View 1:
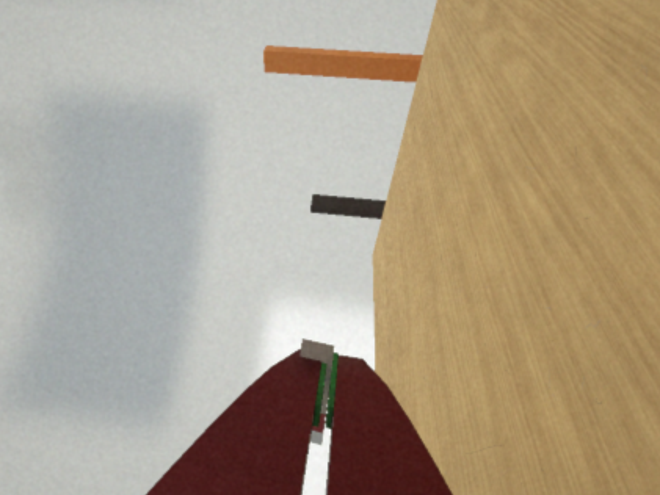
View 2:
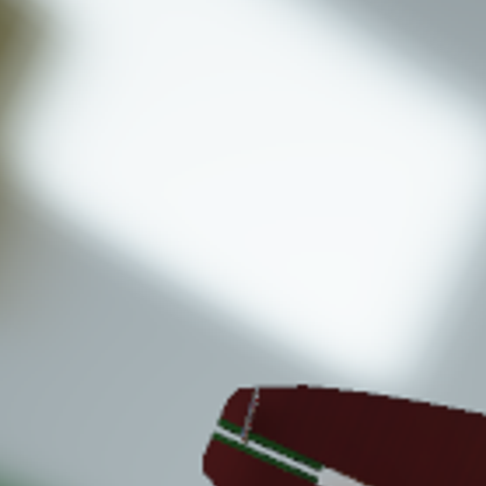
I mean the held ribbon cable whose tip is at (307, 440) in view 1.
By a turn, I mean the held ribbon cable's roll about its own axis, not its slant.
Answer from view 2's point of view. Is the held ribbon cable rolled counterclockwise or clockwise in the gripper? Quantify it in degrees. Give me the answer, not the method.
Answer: Counterclockwise, 7.4 deg

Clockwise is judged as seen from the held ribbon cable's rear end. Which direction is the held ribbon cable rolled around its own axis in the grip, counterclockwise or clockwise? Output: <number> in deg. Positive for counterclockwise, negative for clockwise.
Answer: -7.4

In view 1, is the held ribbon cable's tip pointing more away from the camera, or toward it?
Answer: Away
